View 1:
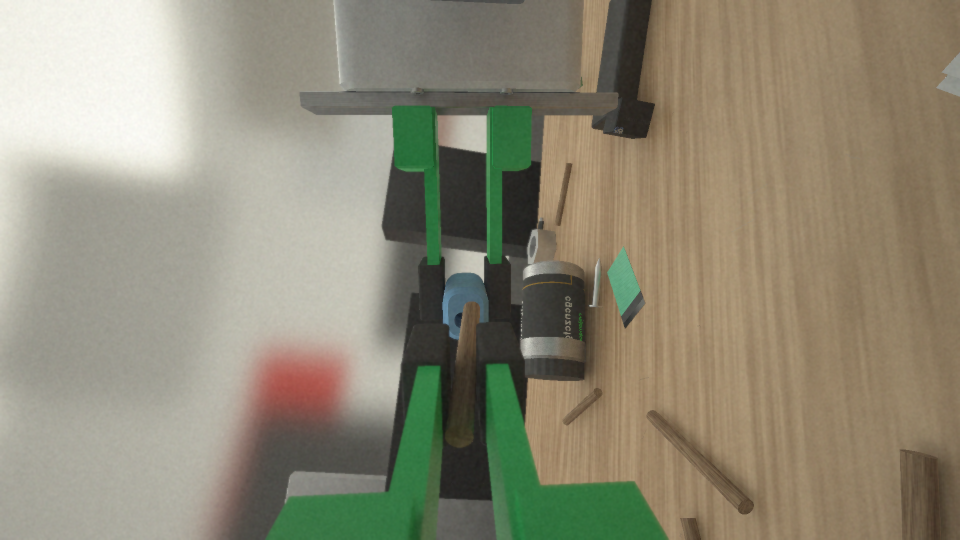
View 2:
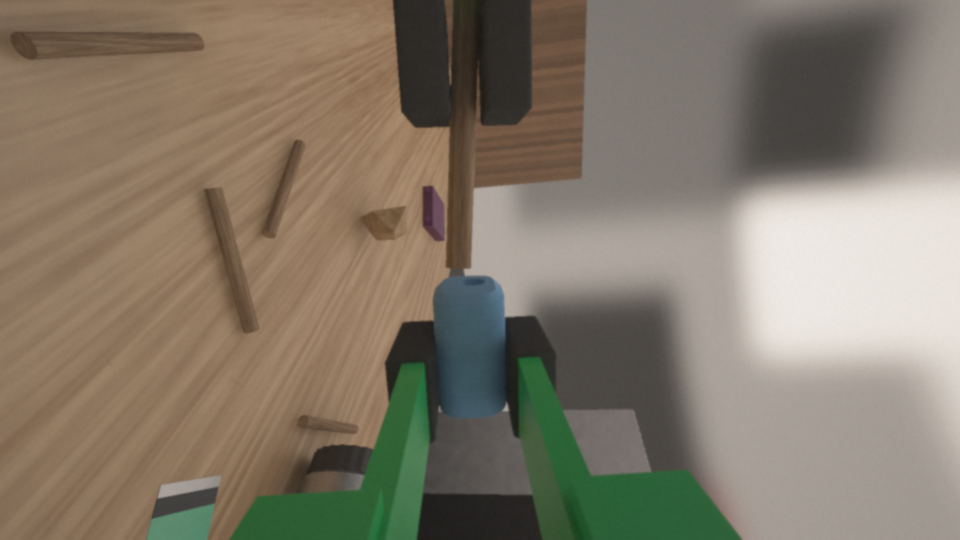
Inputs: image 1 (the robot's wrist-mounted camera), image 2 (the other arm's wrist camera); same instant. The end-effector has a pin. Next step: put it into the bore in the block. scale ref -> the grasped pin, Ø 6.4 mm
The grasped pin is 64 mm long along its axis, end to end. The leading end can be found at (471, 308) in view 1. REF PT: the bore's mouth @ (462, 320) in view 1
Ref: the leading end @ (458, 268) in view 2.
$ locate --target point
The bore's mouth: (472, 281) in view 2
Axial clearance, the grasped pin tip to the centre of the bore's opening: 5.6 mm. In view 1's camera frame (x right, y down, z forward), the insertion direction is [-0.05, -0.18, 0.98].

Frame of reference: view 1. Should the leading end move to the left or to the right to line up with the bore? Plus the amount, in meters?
0.0038 m left
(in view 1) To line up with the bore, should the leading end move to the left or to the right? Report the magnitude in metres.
0.0038 m left
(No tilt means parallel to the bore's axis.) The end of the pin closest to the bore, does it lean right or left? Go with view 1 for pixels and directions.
It leans right.
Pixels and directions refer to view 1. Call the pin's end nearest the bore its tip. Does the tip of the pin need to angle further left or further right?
Further left
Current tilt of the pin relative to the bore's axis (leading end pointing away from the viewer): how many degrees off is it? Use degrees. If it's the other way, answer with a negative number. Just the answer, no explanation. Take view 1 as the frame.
-10
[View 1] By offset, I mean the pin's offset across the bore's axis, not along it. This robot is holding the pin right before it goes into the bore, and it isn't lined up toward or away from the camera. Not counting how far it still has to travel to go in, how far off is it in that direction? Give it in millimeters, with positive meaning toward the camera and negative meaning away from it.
+6.1 mm
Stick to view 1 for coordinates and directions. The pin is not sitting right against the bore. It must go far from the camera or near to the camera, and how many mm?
Far from the camera, by 6.1 mm.
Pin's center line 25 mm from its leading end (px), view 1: (468, 343)
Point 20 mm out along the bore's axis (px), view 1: (462, 338)
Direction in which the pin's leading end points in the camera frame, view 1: [0.02, -0.35, 0.94]
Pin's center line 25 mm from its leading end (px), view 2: (461, 166)
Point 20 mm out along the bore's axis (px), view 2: (469, 207)
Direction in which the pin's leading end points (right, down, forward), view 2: [-0.03, 1.00, 0.07]
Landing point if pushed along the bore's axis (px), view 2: (459, 289)
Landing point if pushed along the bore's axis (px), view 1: (471, 304)
